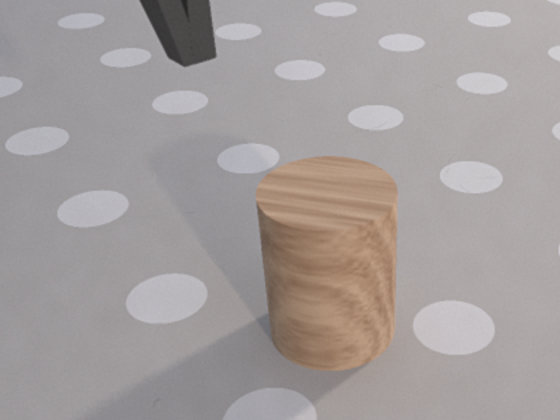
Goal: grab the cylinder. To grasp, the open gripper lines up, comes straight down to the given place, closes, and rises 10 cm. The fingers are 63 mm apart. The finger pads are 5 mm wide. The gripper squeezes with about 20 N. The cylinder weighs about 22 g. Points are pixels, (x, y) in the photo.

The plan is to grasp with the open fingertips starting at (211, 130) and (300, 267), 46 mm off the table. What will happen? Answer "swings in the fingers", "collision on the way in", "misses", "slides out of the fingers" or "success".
misses
